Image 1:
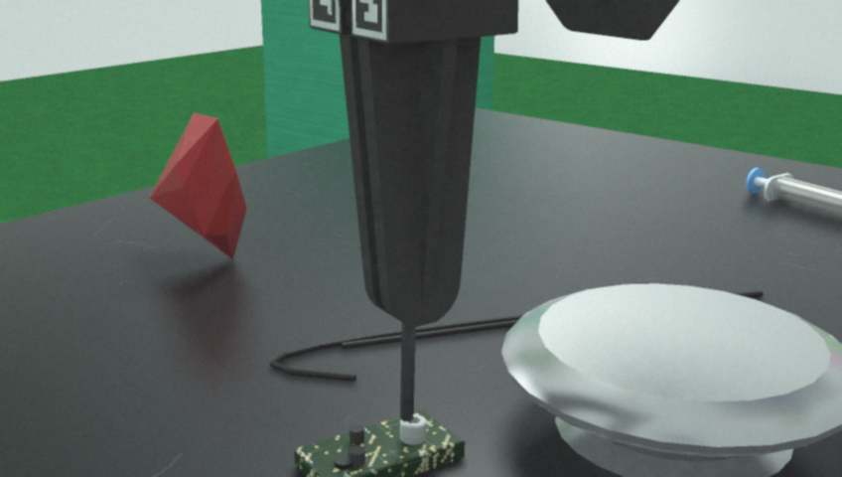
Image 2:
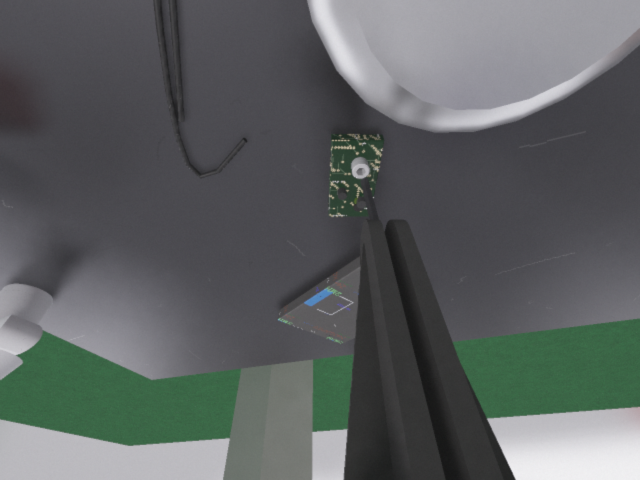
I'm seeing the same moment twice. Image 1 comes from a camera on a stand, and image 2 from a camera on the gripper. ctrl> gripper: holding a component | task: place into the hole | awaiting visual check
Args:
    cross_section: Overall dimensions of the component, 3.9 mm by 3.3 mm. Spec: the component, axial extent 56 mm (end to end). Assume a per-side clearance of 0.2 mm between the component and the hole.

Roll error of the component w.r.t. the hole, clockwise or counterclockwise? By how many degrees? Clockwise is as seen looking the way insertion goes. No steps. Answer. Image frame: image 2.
Clockwise, 7°

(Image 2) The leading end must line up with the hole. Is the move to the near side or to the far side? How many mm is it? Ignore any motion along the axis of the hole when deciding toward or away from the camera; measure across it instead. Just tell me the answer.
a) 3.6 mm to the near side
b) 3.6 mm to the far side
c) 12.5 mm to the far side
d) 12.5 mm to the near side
a

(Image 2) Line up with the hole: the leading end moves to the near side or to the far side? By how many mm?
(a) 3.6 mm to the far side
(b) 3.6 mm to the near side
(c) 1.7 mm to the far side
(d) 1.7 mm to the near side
b

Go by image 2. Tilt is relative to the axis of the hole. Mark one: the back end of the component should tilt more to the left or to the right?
left

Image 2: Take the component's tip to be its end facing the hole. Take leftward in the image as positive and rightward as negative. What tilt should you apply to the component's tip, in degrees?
-2°
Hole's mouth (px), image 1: (413, 420)
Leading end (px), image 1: (406, 419)
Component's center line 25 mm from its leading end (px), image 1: (408, 338)
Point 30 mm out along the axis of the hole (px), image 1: (413, 322)
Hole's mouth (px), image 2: (360, 171)
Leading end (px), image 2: (364, 180)
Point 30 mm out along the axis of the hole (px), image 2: (369, 218)
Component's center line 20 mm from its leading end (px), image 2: (372, 211)
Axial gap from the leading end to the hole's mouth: 2.0 mm
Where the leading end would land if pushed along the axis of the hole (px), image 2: (363, 178)
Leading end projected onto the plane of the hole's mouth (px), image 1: (406, 425)
